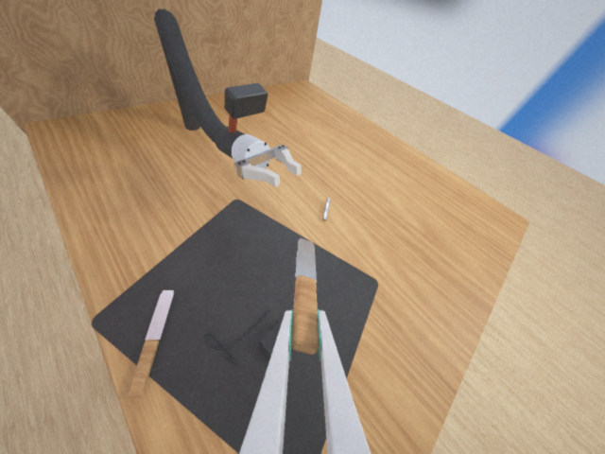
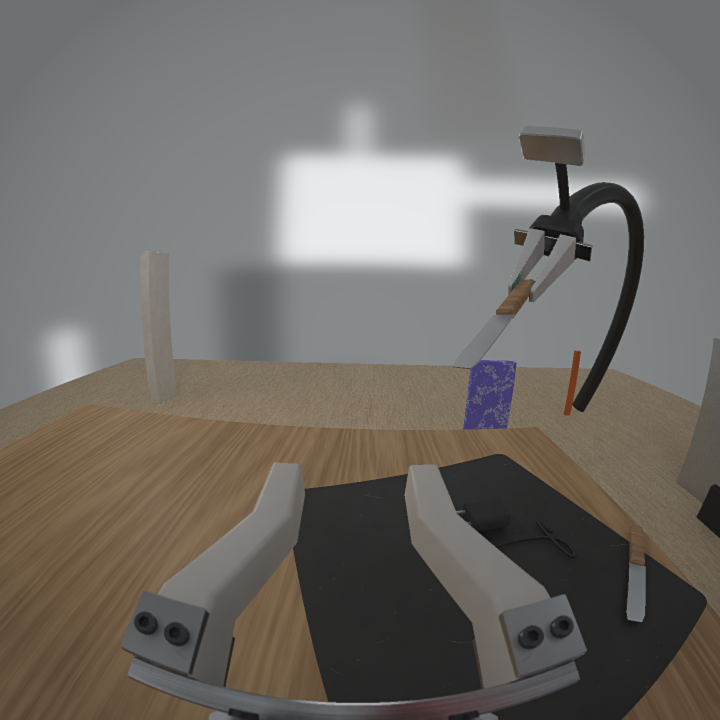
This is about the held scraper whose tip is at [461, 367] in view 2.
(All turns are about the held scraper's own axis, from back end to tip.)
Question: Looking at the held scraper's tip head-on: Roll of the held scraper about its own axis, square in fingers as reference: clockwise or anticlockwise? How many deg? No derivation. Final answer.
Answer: 20° anticlockwise
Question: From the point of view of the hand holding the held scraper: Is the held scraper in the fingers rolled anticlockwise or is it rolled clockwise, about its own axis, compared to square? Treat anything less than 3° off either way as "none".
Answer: clockwise
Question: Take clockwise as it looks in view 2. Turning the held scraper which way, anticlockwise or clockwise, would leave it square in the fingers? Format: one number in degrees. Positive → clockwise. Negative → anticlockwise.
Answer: +20
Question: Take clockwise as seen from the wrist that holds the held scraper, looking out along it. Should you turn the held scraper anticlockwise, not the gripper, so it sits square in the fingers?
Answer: yes
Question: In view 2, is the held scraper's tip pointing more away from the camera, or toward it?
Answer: toward
